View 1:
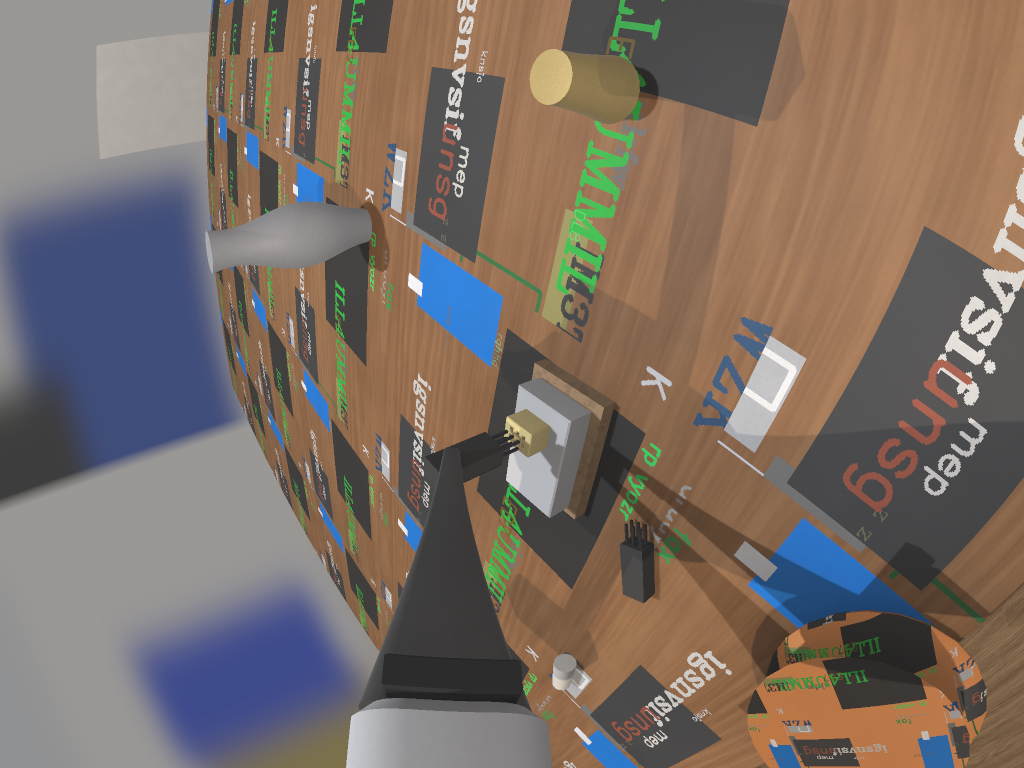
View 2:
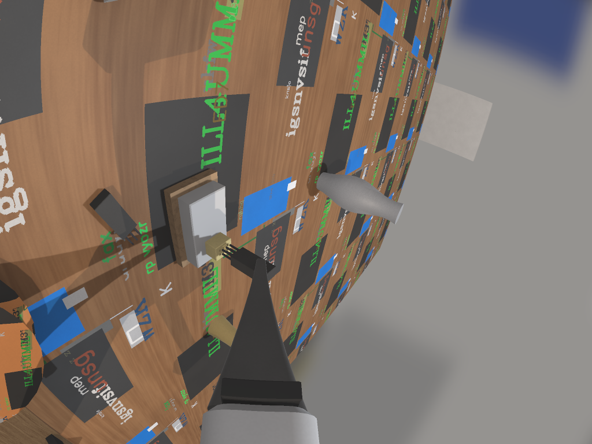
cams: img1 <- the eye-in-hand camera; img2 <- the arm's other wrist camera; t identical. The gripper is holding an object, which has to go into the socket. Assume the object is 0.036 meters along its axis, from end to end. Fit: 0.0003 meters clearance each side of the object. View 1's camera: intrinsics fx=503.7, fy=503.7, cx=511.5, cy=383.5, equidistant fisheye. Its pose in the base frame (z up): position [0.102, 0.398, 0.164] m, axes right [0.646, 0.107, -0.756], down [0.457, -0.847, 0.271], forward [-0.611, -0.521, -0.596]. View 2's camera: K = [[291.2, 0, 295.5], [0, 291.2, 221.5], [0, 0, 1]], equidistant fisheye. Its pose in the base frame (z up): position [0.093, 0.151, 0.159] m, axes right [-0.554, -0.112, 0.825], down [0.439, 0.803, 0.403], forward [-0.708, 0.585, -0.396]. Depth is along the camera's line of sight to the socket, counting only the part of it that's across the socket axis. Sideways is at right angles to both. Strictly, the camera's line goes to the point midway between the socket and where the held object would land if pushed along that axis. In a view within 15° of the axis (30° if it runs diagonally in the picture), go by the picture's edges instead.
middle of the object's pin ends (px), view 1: [512, 439]
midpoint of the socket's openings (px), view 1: [516, 437]
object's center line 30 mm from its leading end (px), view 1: [447, 468]
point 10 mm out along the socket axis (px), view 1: [496, 446]
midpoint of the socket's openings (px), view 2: [224, 249]
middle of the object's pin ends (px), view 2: [226, 249]
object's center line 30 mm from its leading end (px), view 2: [261, 271]
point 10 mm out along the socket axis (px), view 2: [235, 256]
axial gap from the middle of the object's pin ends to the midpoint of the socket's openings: 1.5 mm
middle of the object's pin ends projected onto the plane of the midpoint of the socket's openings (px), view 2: [224, 248]
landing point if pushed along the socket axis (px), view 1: [515, 438]

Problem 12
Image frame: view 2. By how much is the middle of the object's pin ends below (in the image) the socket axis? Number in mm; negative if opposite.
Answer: -1.1

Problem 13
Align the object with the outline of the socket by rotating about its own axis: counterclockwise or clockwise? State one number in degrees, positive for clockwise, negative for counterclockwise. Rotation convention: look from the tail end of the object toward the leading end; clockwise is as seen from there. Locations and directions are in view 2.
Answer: -3

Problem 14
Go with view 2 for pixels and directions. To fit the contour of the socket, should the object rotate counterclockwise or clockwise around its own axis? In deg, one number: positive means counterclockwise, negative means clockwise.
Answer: 3
